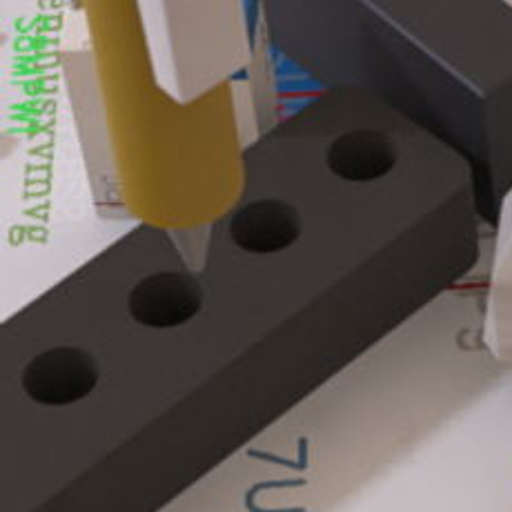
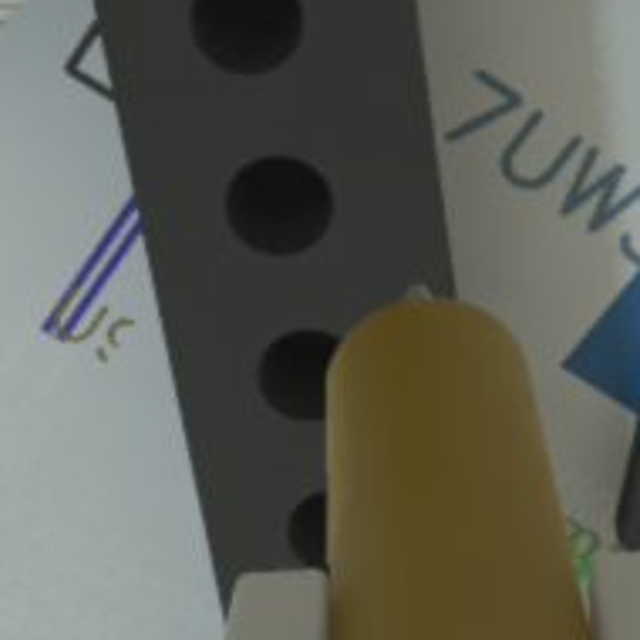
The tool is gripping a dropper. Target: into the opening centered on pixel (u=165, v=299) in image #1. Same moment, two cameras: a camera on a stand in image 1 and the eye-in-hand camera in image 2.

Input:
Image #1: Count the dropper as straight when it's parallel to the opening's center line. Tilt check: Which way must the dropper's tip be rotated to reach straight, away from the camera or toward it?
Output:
The tip must be rotated 2° toward the camera.
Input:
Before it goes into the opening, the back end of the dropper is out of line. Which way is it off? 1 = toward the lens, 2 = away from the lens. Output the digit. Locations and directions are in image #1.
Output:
1
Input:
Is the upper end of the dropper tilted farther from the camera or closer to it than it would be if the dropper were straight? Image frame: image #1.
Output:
closer
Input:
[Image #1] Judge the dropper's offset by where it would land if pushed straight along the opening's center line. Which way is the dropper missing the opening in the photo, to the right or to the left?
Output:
It's missing it to the right.
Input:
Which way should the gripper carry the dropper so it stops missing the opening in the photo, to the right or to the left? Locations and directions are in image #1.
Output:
It should carry it to the left.
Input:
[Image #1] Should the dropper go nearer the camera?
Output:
No
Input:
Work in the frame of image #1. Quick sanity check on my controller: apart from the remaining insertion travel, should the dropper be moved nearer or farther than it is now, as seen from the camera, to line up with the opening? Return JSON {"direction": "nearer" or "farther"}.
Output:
{"direction": "farther"}
